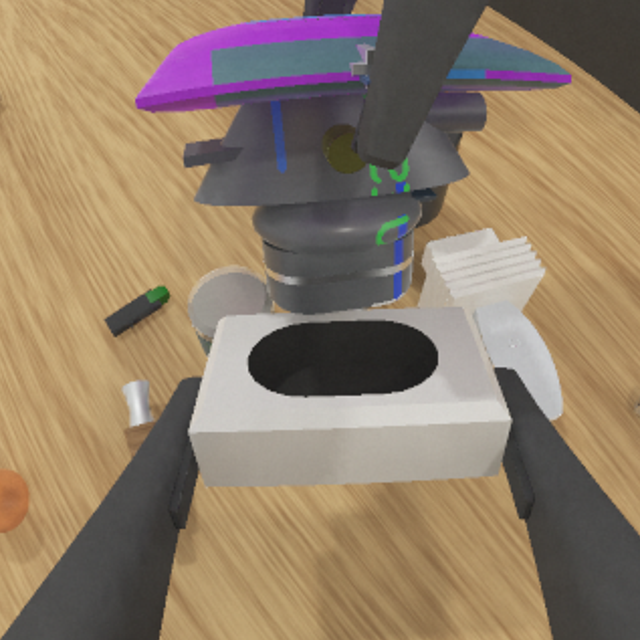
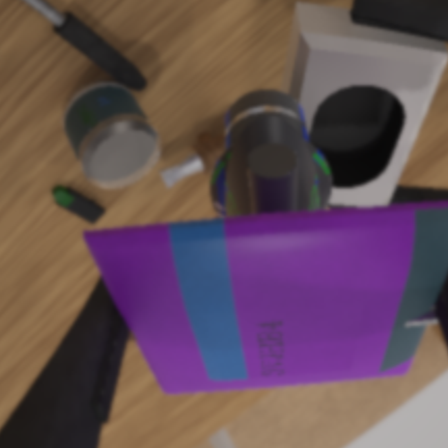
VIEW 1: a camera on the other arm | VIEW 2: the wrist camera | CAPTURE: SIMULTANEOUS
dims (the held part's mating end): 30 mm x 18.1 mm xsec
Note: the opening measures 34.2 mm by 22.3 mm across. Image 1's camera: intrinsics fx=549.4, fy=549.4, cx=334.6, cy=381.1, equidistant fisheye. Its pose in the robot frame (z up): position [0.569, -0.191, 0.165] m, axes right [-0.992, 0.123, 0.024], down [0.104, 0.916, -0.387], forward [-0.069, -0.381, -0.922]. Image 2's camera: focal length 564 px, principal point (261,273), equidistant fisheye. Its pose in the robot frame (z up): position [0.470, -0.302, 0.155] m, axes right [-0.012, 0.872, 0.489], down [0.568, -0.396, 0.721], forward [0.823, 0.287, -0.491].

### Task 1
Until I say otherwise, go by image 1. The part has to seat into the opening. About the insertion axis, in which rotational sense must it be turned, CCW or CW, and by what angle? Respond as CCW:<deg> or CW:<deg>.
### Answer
CW:10

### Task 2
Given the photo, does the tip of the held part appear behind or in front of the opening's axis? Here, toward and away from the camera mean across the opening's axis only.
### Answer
Behind

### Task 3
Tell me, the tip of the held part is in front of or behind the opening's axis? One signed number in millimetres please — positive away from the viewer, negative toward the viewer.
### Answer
21

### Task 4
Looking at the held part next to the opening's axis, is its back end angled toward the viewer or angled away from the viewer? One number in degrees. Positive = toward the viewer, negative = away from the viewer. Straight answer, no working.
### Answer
3

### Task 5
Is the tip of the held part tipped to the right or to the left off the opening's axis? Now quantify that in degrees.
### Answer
0 degrees
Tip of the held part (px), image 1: (340,287)
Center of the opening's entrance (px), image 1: (342,355)
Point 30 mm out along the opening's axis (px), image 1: (336,193)
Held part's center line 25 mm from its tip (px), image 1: (335,174)
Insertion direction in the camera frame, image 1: [0.04, 0.78, 0.63]
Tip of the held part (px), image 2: (265,137)
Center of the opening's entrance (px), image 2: (353,140)
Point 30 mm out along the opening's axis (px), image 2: (371,238)
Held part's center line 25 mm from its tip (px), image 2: (273,219)
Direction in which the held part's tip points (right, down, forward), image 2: [-0.06, -0.83, 0.56]
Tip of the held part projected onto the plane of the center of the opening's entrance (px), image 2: (265,132)
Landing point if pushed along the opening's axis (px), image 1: (340,294)
